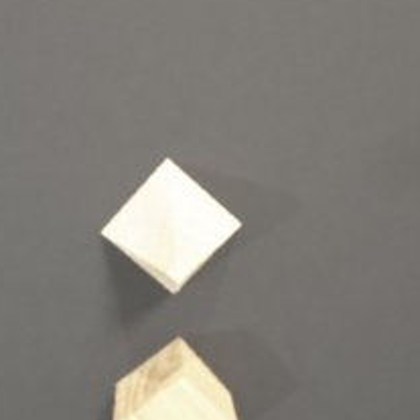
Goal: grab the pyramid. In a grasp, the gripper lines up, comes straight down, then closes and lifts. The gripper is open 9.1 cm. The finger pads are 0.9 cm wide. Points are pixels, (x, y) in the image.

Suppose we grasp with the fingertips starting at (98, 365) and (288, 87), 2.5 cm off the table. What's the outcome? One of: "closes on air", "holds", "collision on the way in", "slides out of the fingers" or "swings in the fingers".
holds
